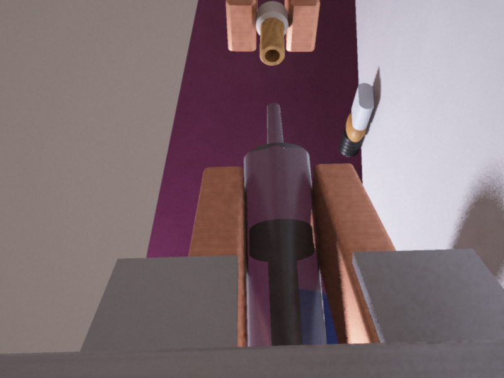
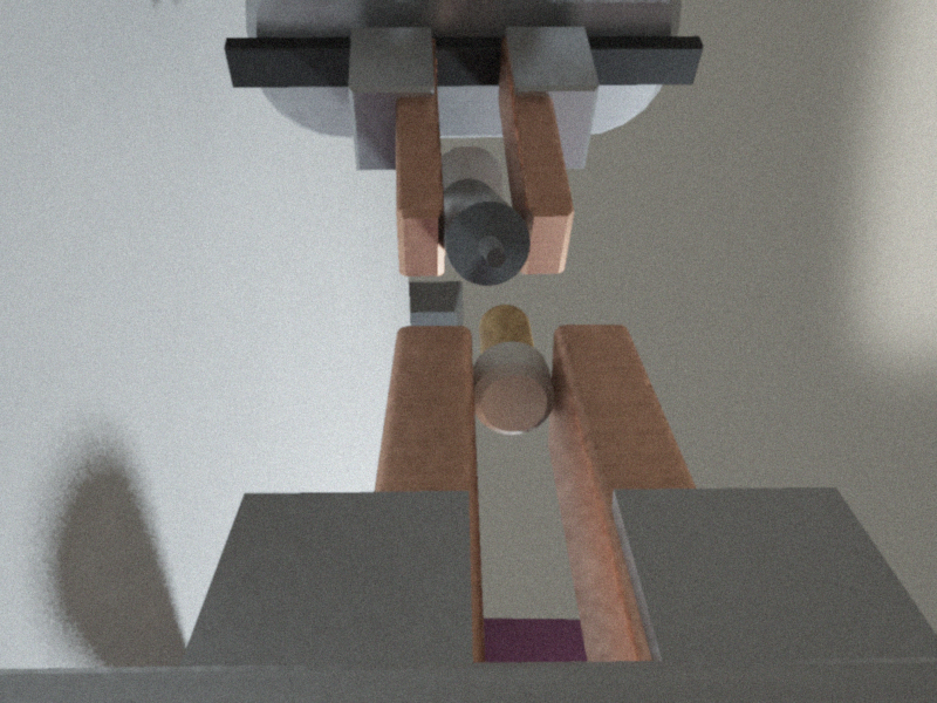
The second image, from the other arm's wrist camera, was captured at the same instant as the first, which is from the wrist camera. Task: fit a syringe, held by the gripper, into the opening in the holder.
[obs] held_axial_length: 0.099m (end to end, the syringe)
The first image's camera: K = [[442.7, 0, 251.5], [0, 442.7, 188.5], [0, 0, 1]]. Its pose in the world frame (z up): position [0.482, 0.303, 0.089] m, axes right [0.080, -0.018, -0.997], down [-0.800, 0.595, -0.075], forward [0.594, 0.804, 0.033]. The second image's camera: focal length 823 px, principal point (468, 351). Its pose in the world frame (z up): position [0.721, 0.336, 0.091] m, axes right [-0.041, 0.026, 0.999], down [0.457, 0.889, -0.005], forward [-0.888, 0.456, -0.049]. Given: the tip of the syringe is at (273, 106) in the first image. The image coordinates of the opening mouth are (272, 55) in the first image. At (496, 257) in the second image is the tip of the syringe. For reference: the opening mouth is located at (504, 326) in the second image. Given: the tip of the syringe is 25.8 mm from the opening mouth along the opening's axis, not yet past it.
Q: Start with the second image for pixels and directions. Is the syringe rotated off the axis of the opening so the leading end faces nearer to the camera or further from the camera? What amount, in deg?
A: Nearer, 10.8°
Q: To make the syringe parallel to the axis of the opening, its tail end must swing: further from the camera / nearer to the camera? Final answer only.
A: Nearer
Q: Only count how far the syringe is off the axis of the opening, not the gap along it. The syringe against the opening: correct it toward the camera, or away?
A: away
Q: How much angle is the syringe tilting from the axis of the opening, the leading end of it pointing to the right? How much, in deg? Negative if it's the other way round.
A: 4.3
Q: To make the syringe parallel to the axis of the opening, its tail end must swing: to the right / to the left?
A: Right
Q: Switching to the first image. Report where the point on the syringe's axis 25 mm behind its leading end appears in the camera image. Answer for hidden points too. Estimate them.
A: (277, 185)
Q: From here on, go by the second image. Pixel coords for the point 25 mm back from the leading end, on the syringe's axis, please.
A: (485, 238)
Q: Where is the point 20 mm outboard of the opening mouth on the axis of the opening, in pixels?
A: (498, 279)
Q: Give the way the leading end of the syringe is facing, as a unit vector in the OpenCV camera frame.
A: [0.06, 0.27, -0.96]
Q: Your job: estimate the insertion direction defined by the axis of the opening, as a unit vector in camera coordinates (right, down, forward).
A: [0.01, 0.46, -0.89]
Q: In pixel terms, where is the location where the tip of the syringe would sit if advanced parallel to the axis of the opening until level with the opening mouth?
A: (503, 315)
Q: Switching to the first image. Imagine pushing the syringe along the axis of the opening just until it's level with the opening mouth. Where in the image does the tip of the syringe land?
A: (272, 50)
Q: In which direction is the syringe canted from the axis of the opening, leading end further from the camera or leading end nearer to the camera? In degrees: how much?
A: Nearer, 11.4°
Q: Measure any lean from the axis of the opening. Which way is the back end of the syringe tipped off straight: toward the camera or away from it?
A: The back end is tipped away from the camera.
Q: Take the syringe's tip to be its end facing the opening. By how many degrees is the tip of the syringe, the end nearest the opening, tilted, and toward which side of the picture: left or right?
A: 2.4° to the left
